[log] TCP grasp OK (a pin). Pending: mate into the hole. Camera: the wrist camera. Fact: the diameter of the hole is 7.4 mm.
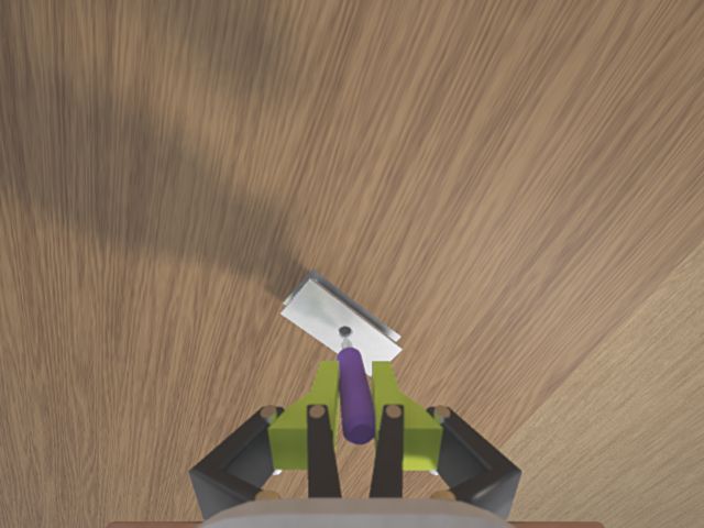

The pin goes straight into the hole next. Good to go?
Not yet. Swing the pin's rear end 5.3° to the left and 4.4° away from the viewer, pivoting on its tip. Then push it straight in.
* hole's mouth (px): [344, 332]
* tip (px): [345, 336]
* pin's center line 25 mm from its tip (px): [350, 364]
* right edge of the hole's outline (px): [351, 332]
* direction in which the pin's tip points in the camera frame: [-0.12, -0.24, 0.96]
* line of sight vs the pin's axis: 30.2°
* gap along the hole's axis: 4.4 mm
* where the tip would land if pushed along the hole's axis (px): [345, 332]
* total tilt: 6.9°
